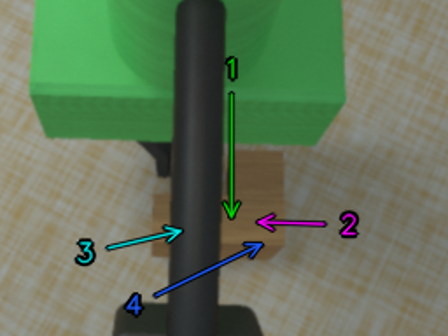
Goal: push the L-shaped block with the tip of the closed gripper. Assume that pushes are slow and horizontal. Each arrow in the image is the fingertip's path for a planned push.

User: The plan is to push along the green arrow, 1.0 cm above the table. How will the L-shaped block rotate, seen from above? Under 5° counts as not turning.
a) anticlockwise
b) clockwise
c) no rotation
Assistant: b
